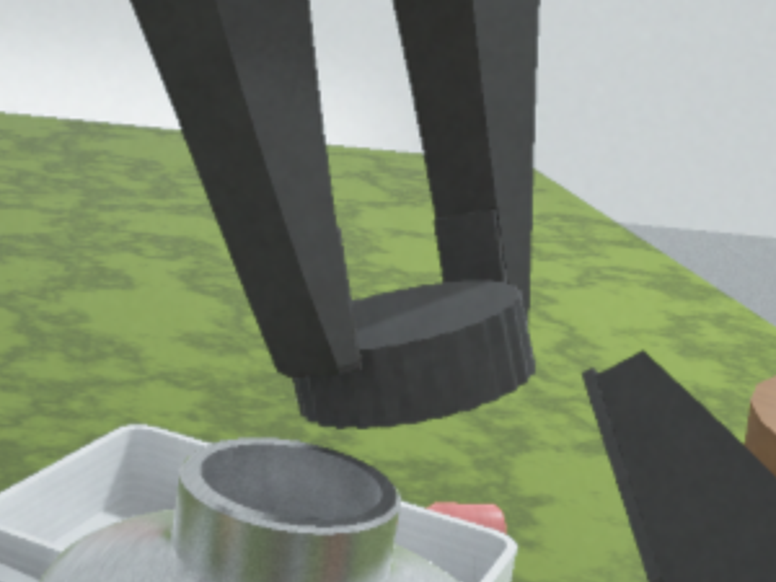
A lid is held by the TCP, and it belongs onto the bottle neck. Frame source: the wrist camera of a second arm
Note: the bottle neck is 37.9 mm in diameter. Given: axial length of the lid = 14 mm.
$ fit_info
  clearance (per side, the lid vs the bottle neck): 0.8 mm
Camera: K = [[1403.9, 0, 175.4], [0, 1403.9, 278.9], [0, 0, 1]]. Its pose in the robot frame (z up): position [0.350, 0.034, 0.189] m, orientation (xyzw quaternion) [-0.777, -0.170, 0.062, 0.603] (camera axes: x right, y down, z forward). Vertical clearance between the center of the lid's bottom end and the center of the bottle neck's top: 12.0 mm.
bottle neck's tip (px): [290, 479]
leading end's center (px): [415, 387]
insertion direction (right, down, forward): [-0.11, 0.96, 0.26]
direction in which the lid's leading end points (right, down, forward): [0.23, 0.96, 0.17]
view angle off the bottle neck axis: 67°
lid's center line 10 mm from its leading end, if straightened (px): [424, 335]
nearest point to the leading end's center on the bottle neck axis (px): [299, 413]
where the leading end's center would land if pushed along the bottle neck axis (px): [405, 448]
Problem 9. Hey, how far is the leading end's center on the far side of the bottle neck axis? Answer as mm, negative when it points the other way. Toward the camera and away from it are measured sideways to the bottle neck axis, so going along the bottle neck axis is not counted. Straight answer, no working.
23.8
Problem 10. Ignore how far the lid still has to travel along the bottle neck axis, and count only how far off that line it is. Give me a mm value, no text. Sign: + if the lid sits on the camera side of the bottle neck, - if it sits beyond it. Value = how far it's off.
-23.8
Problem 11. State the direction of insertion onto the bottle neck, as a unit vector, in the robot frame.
[0.00, 0.00, -1.00]
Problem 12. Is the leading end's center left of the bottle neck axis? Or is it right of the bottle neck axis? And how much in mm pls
right, 19.2 mm
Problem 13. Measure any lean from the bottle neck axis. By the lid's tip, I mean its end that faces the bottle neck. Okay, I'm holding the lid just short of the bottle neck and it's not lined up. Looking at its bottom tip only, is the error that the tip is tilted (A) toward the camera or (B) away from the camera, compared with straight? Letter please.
A
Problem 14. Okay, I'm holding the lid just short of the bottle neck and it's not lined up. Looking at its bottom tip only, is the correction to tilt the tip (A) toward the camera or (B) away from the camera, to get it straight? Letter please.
B
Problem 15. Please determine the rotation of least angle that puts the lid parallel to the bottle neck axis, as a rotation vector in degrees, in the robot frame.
[-2, 20, 0]
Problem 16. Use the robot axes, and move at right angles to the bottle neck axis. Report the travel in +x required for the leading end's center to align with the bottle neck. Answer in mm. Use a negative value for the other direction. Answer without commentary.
-14.8
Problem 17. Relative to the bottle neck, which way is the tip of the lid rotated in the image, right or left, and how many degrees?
Right, 20 degrees
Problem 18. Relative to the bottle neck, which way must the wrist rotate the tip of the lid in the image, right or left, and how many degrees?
Left, 20 degrees
